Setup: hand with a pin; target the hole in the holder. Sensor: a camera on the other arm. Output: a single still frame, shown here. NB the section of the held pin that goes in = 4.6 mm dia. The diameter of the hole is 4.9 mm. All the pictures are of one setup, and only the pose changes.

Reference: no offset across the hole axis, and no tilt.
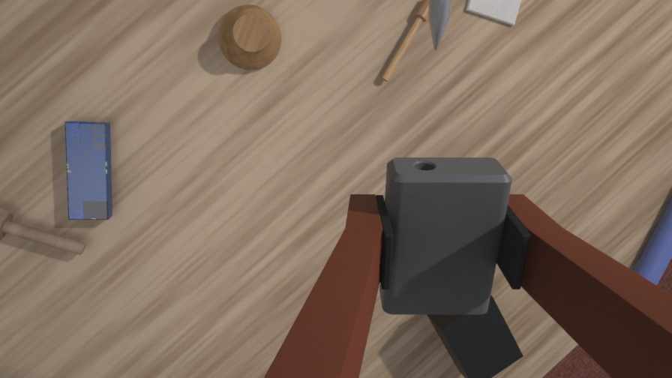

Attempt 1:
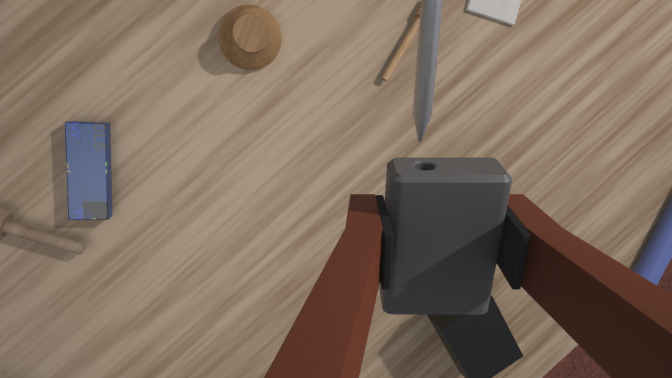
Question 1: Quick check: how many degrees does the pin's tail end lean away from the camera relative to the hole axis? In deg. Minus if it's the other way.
0

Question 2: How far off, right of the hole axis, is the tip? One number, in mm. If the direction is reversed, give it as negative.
-2
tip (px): [419, 141]
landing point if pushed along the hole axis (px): [417, 162]
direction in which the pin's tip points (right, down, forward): [0.00, 0.90, 0.44]
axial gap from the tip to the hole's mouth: 6 mm

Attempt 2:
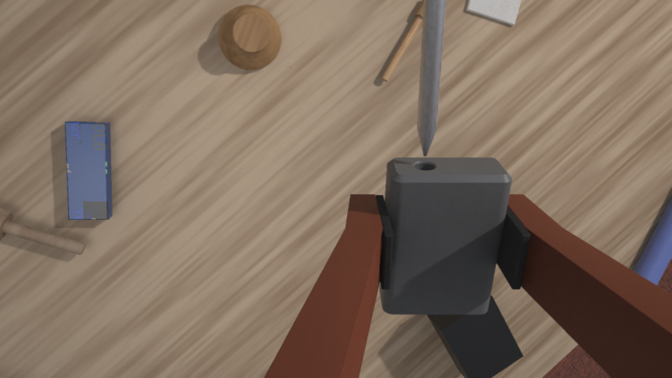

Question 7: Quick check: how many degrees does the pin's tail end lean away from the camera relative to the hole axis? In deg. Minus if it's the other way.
-2

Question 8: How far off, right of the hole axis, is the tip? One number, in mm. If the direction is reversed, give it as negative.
0
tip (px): [425, 155]
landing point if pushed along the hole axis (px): [424, 165]
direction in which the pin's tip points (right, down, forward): [0.04, 0.88, 0.47]
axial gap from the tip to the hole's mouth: 3 mm

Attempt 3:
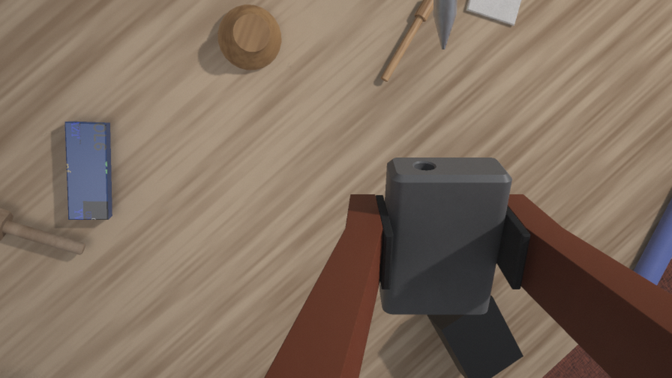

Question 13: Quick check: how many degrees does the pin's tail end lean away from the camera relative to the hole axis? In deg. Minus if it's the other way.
-4

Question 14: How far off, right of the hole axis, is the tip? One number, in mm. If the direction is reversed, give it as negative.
2
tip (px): [443, 49]
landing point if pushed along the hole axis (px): [430, 173]
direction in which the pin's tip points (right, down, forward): [0.07, 0.87, 0.49]
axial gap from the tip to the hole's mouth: 29 mm

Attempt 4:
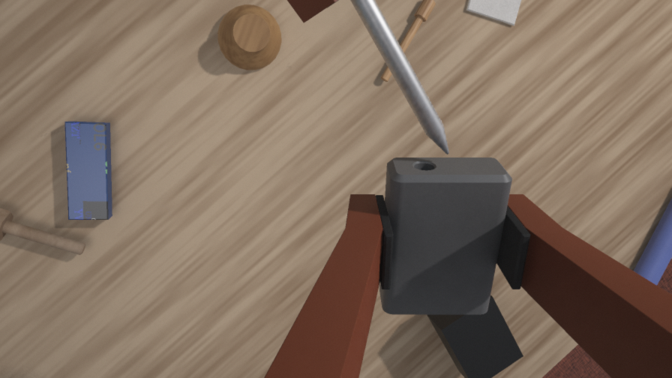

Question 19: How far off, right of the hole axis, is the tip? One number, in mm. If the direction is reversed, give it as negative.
5
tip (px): [448, 153]
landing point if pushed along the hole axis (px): [446, 163]
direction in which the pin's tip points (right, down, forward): [0.53, 0.80, 0.29]
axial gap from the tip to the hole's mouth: 3 mm

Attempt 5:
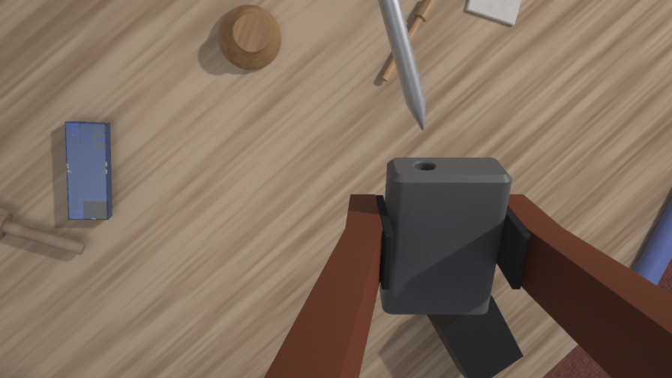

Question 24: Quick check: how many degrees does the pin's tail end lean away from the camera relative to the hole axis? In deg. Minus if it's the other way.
6

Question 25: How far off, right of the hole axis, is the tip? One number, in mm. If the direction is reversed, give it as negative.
-1
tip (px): [423, 129]
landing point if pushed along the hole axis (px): [420, 163]
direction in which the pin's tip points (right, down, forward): [0.30, 0.91, 0.27]
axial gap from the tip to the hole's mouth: 9 mm

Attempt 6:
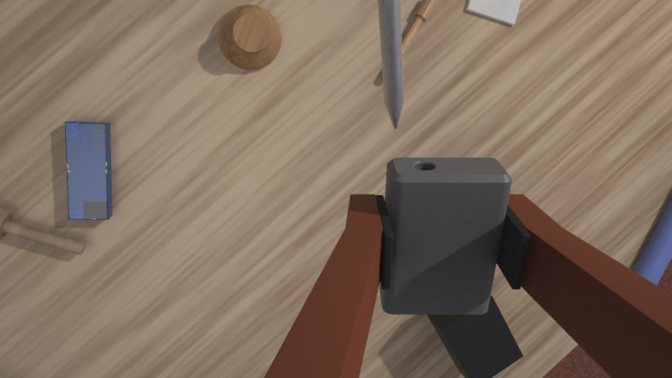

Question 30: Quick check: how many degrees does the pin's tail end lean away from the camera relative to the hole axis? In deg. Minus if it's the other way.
-7

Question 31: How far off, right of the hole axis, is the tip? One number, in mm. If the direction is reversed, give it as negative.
-8
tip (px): [395, 128]
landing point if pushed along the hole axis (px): [393, 162]
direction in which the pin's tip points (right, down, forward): [0.12, 0.84, 0.53]
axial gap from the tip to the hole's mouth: 9 mm

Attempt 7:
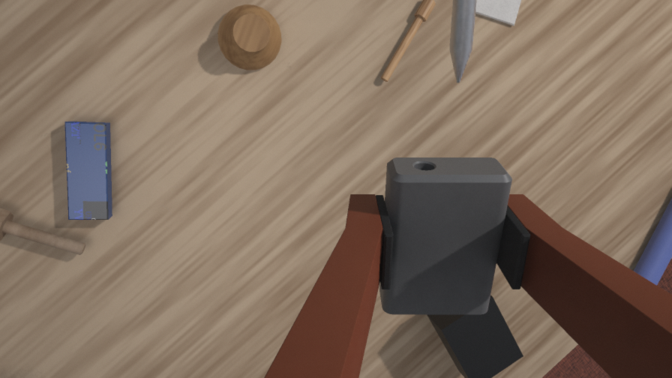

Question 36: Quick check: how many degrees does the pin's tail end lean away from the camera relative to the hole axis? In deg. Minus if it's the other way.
3

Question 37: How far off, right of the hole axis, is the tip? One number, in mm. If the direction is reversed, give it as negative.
5
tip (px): [458, 82]
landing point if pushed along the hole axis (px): [446, 175]
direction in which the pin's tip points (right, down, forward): [0.02, 0.92, 0.38]
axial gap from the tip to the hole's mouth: 22 mm
